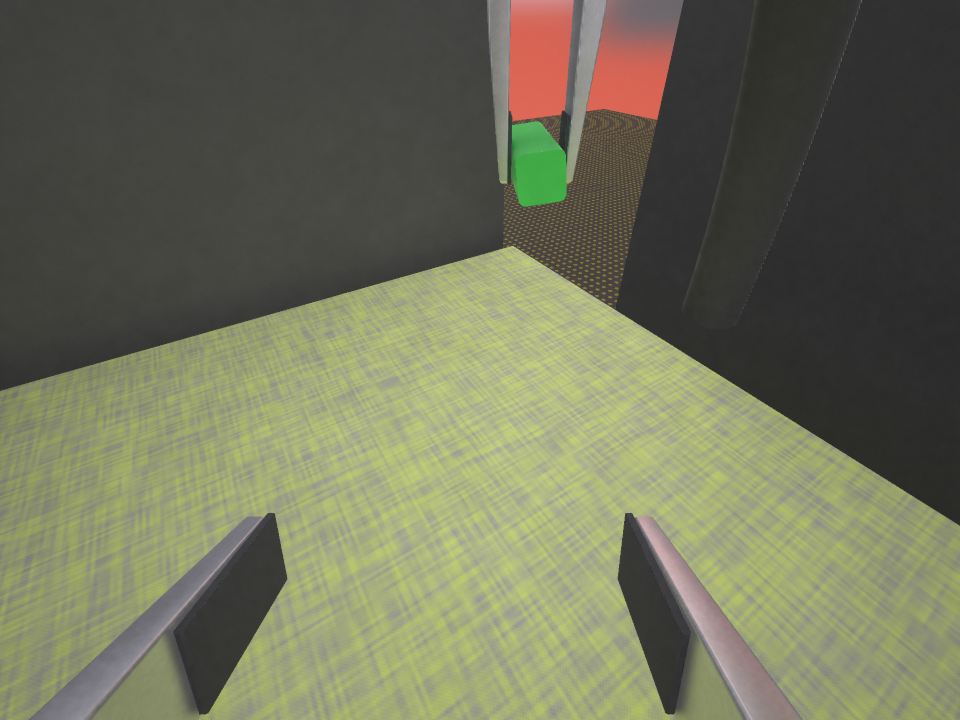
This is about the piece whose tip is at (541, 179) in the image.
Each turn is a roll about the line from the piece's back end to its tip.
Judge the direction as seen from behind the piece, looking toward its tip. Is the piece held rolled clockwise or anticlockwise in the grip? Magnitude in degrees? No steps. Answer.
Clockwise, 7 deg
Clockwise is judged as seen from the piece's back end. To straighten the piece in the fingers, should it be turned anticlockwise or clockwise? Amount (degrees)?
Anticlockwise, 7 deg
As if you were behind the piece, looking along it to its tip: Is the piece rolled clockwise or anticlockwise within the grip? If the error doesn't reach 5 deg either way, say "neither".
Clockwise
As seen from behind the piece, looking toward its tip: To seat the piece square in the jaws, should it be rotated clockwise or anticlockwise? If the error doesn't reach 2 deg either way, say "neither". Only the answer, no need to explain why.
Anticlockwise
